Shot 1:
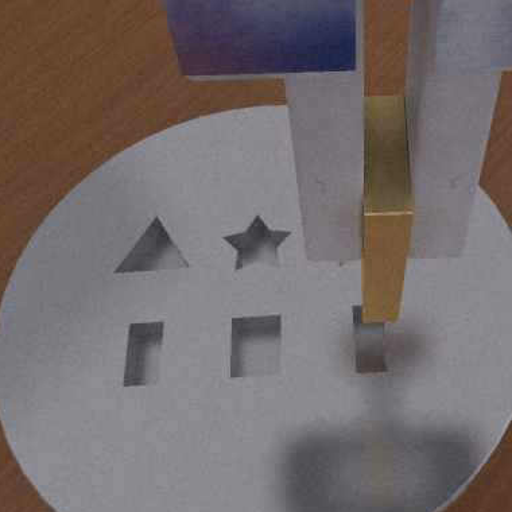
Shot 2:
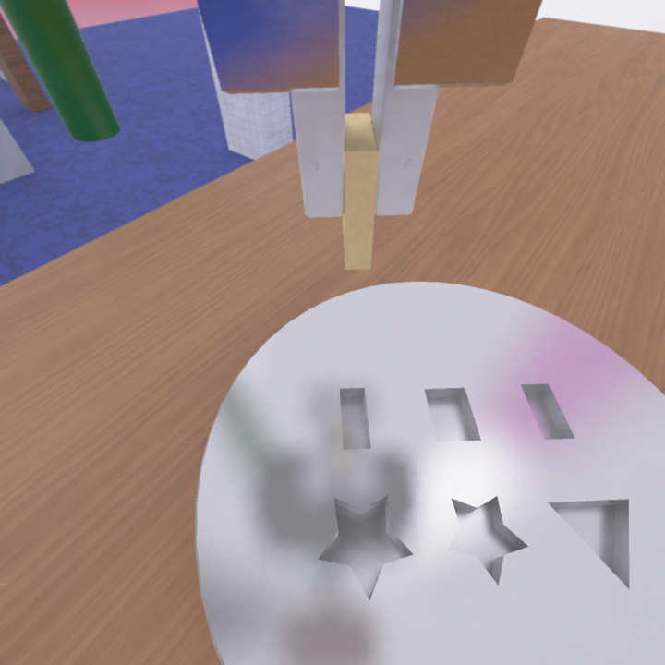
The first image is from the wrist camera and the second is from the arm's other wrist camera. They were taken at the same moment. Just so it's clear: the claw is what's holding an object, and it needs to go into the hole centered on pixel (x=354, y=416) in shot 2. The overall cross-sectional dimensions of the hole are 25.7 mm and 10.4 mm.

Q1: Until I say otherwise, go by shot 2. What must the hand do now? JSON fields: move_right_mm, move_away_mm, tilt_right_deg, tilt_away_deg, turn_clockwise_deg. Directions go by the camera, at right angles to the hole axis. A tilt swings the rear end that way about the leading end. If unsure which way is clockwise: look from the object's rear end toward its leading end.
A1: {"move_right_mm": 4.5, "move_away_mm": -21.8, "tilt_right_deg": 2, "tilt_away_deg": -2, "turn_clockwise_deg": -2}
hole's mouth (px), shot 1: [369, 337]
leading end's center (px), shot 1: [378, 274]
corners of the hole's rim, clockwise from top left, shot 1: [352, 306], [382, 303], [387, 371], [356, 373]
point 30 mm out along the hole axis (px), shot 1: [368, 284]
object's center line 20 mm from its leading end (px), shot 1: [382, 203]
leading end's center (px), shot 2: [355, 245]
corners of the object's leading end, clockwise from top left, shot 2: [342, 224], [365, 223], [370, 269], [345, 270]
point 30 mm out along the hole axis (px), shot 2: [359, 375]
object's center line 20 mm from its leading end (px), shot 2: [357, 176]
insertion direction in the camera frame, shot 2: [-0.01, 0.63, 0.77]
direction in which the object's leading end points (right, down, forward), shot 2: [0.02, 0.66, 0.75]
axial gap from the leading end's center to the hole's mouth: 64.8 mm
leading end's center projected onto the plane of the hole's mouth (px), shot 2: [347, 369]
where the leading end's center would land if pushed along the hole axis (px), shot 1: [377, 398]
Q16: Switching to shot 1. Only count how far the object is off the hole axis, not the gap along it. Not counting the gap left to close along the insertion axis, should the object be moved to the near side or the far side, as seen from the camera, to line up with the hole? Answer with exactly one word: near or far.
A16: far
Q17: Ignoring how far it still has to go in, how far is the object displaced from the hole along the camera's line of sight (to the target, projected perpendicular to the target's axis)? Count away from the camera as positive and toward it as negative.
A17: -22.1 mm
